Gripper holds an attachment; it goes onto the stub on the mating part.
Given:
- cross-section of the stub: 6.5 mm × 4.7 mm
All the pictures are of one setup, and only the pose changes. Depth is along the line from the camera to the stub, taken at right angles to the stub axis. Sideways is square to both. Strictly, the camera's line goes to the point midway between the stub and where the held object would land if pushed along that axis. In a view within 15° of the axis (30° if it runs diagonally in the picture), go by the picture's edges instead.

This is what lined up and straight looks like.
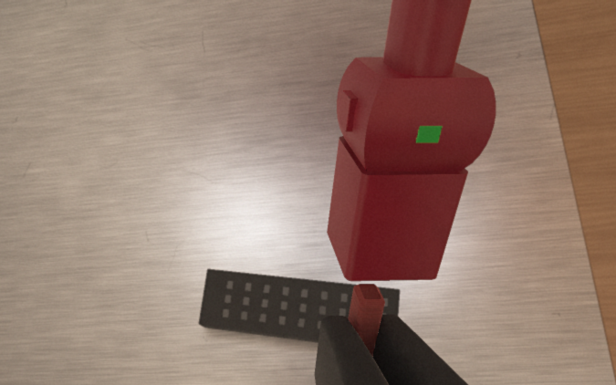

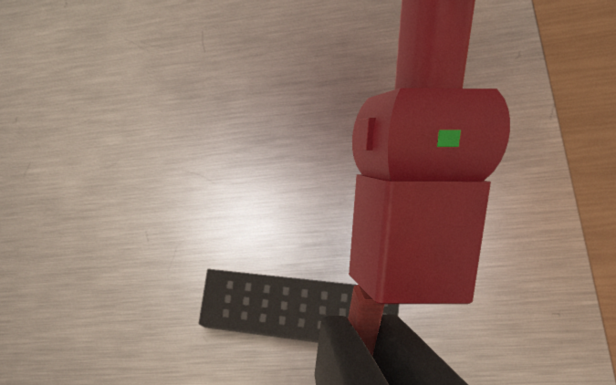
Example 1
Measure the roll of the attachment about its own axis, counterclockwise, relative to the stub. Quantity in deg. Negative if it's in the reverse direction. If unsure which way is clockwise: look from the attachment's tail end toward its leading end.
0
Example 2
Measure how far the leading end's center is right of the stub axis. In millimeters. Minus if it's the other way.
6
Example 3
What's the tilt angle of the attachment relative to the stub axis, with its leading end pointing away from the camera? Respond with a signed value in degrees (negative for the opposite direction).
-18
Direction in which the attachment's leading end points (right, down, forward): [0.00, 0.96, 0.27]

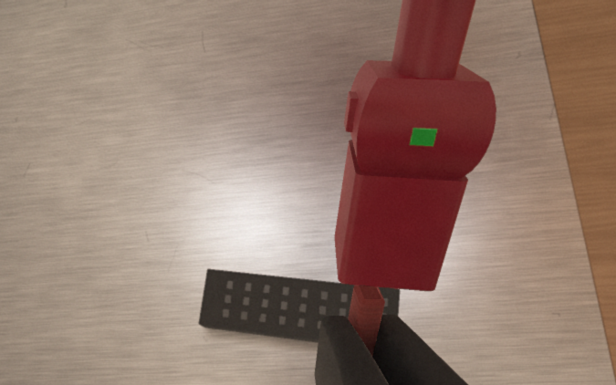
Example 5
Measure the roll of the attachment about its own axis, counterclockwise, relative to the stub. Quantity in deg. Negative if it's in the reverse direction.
-10
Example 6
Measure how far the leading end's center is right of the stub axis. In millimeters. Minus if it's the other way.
1
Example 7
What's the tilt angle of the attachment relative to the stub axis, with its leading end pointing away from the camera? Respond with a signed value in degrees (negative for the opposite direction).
-2
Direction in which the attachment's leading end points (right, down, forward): [-0.01, 0.84, 0.54]

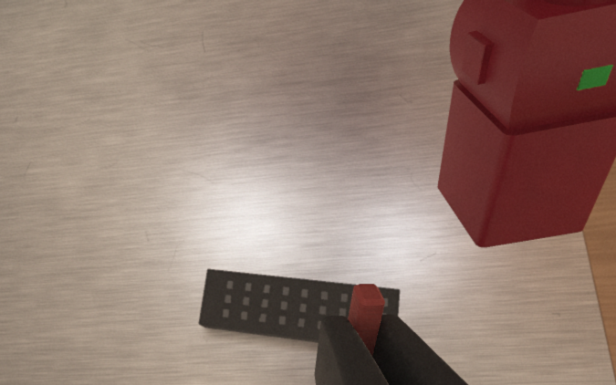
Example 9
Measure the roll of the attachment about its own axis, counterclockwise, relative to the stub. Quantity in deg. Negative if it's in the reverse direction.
1
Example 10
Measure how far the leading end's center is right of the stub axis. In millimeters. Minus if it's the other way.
17
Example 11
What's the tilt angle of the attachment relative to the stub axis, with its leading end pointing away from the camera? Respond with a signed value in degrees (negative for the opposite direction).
13
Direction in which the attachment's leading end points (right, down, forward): [0.18, 0.70, 0.69]

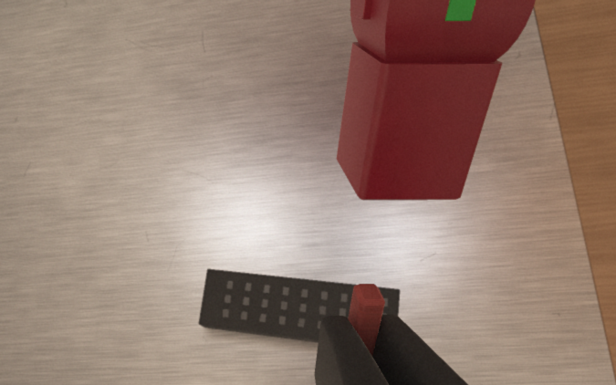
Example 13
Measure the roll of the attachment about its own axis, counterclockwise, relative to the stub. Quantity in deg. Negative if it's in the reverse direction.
0
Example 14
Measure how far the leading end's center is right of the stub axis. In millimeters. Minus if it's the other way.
0
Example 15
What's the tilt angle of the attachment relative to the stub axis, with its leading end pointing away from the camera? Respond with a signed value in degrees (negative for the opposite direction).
0
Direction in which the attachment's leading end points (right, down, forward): [0.00, 0.82, 0.57]

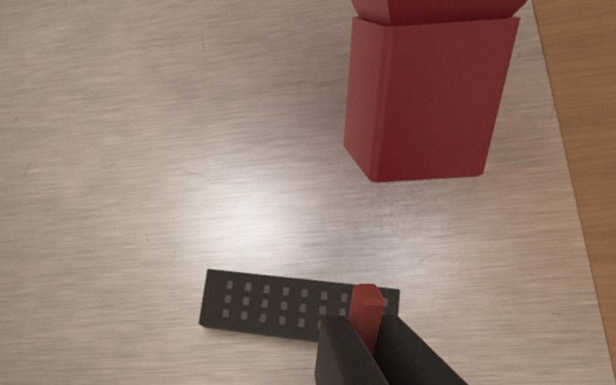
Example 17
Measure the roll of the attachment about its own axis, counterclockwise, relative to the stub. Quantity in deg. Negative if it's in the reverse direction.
0
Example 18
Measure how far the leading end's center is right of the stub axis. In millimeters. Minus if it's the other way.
1
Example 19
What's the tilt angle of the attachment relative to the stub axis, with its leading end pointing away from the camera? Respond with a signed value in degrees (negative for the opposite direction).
-1
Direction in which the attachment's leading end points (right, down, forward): [0.06, 0.85, 0.53]

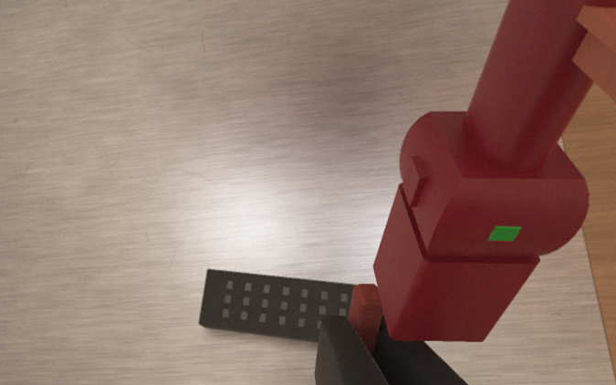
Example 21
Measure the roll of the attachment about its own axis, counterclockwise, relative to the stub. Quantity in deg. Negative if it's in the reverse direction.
-3
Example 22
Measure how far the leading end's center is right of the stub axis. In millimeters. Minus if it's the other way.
9
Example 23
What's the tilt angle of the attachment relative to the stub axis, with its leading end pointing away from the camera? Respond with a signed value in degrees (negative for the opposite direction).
13
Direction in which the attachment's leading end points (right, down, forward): [0.02, 0.67, 0.75]

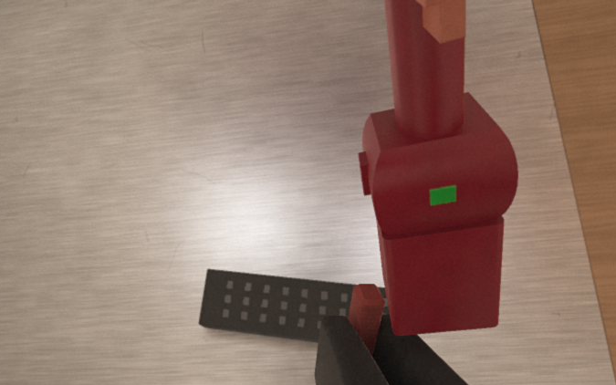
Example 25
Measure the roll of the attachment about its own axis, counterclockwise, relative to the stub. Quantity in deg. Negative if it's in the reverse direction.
-10
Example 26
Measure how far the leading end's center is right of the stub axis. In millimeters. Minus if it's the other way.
11
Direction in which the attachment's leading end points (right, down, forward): [0.27, 0.80, 0.54]
